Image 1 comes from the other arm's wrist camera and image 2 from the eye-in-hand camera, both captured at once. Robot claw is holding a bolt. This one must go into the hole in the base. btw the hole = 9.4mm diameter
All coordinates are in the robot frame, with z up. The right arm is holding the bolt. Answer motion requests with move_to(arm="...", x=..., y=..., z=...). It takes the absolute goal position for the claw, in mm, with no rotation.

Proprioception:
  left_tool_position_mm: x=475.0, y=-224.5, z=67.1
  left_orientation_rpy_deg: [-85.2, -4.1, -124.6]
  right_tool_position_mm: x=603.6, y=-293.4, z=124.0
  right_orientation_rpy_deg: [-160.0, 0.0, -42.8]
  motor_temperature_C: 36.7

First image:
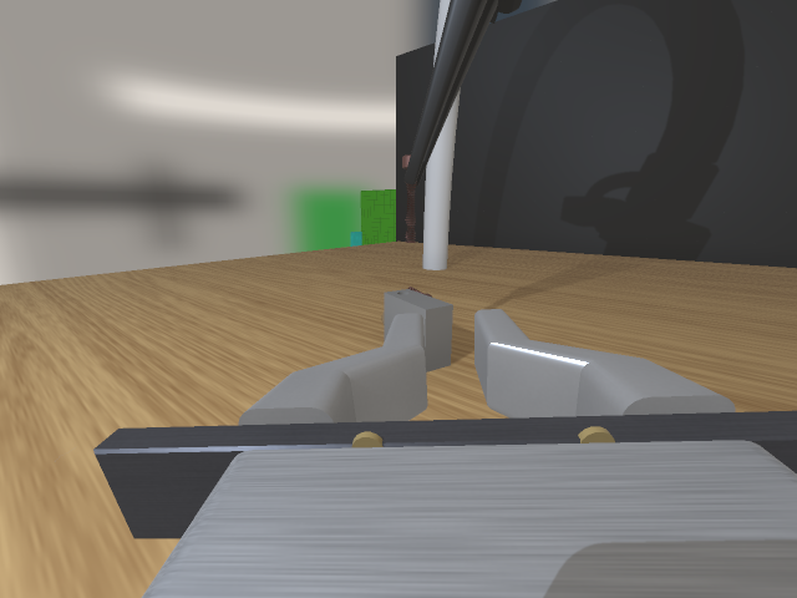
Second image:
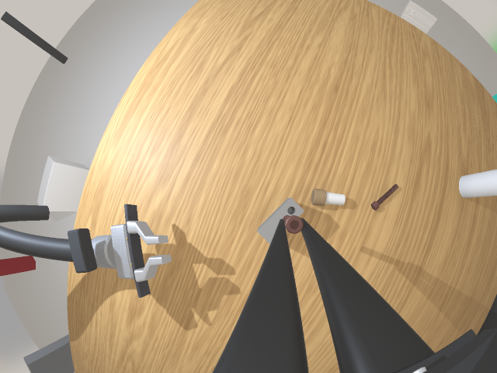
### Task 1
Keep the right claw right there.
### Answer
move_to(arm="right", x=603.6, y=-293.4, z=124.0)
